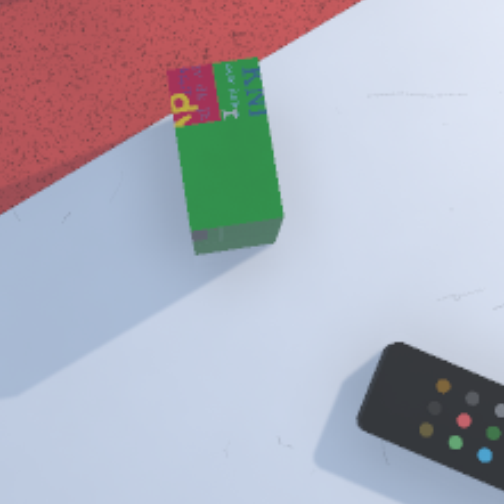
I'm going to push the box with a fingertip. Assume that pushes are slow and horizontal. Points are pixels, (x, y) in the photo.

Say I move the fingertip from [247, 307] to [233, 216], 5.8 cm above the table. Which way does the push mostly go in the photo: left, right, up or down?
up

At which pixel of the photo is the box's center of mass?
[224, 162]

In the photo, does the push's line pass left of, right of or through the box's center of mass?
Through it

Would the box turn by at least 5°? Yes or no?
No
